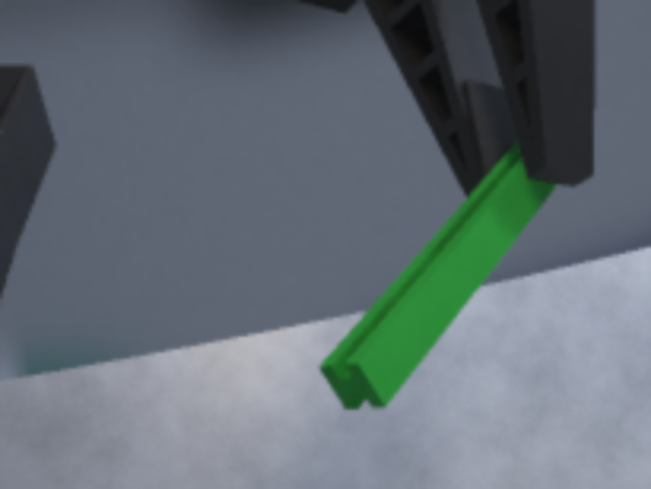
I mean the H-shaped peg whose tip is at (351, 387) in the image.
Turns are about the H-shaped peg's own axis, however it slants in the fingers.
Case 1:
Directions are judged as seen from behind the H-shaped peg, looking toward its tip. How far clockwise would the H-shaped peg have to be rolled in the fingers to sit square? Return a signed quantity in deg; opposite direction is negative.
17
